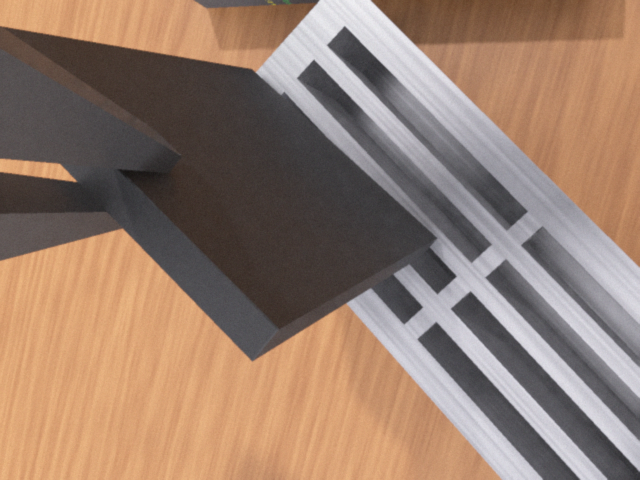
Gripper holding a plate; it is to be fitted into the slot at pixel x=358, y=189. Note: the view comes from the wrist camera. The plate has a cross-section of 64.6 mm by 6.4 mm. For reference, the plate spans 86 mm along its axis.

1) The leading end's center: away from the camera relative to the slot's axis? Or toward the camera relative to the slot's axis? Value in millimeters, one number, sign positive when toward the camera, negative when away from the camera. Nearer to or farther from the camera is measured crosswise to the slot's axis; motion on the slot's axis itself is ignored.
-7

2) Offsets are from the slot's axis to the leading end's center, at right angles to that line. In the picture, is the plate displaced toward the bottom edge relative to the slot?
No

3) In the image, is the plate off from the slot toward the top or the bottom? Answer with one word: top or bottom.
top

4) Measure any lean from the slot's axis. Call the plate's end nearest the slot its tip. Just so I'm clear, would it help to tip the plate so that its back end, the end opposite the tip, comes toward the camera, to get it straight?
Yes

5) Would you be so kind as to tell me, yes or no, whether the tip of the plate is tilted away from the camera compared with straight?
No

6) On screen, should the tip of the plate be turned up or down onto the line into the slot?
down

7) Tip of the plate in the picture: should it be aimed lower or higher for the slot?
lower

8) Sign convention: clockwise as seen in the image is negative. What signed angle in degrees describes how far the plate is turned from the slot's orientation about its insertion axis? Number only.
4

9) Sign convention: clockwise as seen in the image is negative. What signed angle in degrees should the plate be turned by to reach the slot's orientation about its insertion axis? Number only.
-4
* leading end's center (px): (334, 160)
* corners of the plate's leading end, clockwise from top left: (252, 68), (438, 238), (421, 256), (238, 88)
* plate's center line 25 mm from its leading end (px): (291, 164)
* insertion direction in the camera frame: [0.31, -0.03, 0.95]
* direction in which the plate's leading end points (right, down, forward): [0.39, -0.15, 0.91]
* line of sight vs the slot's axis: 16°
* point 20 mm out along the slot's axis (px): (334, 185)
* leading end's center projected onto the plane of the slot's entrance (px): (337, 161)
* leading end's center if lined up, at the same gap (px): (355, 189)
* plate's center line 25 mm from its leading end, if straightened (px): (299, 150)
